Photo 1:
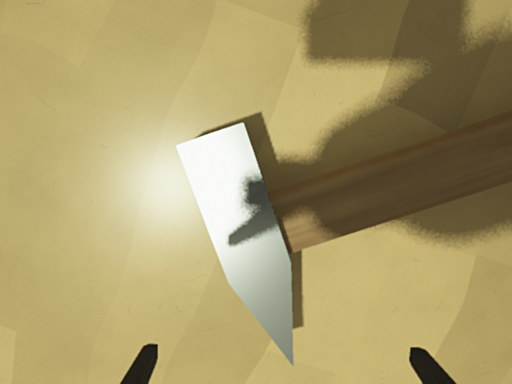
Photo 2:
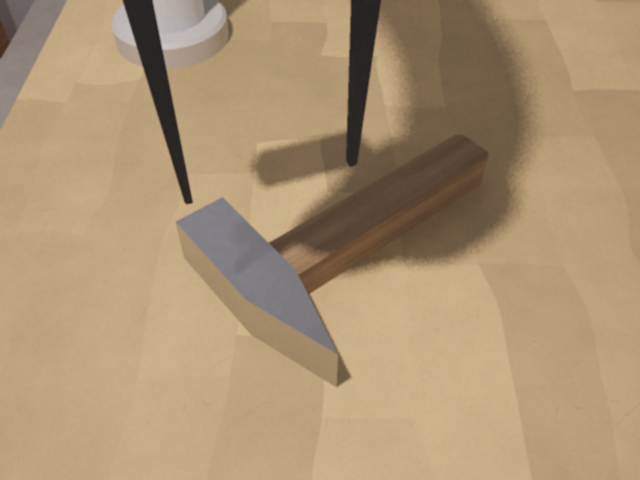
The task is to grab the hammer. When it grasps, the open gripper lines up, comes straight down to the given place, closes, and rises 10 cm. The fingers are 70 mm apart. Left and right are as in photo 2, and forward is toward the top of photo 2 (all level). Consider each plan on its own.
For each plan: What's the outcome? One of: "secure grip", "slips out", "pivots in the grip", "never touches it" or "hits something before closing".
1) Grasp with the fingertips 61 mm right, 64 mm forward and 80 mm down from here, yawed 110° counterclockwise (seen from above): pivots in the grip
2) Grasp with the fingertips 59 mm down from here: never touches it
